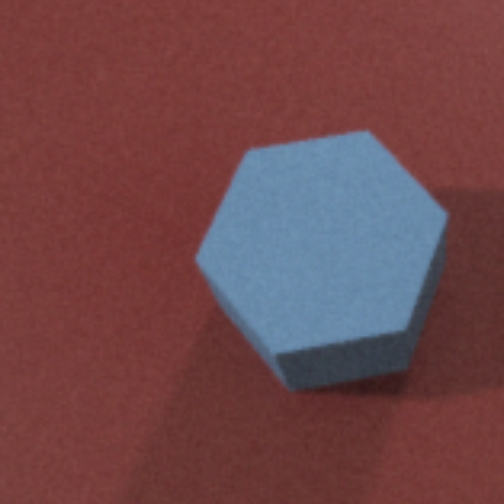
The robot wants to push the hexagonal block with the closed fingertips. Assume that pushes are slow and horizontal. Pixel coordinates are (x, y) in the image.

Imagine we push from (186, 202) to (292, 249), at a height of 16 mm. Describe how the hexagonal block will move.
It slides along with almost no turn.
